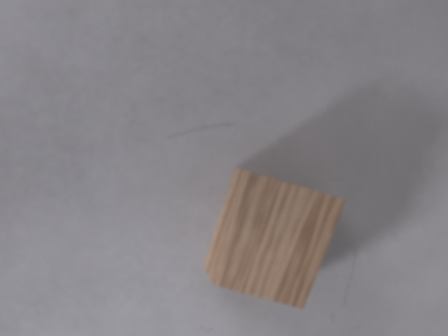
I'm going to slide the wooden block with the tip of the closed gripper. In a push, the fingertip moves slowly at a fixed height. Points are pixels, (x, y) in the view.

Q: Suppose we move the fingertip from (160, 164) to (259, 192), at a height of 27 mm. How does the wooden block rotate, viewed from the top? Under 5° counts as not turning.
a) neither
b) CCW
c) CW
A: c
